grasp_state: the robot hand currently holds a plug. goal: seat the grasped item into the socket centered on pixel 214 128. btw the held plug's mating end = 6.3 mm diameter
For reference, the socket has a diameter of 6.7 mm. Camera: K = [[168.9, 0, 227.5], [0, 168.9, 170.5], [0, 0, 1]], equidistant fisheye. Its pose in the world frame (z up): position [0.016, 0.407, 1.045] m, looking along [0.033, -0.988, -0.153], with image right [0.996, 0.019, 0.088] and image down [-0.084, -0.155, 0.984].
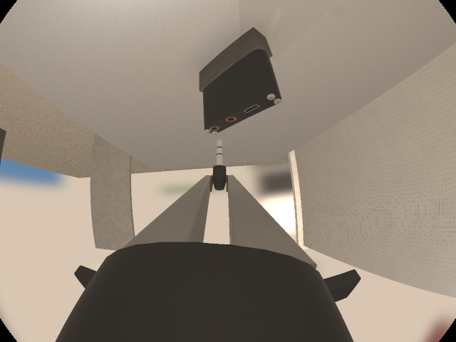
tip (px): (219, 140)
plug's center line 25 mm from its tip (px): (219, 162)
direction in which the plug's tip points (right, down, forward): [-0.02, -0.93, 0.36]
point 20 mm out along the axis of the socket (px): (215, 145)
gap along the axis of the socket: 20.0 mm
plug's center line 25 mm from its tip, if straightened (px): (221, 164)
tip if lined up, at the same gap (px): (215, 145)
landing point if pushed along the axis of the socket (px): (218, 122)
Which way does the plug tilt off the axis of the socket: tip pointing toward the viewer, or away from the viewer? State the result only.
away
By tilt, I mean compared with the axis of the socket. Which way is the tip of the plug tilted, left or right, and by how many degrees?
Right, 4 degrees
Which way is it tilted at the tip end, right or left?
right
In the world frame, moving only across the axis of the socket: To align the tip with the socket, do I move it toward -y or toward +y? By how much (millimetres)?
Can't tell exactly from this view: somewhere between 17.0 mm -y and 5.0 mm -y. A closer look or another angle would help.
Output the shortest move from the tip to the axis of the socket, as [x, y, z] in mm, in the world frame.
[-4.9, -14.8, 0.0]
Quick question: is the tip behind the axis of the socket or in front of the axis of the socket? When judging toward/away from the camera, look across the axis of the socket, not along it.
in front
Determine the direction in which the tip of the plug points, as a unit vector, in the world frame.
[0.07, -0.21, -0.97]
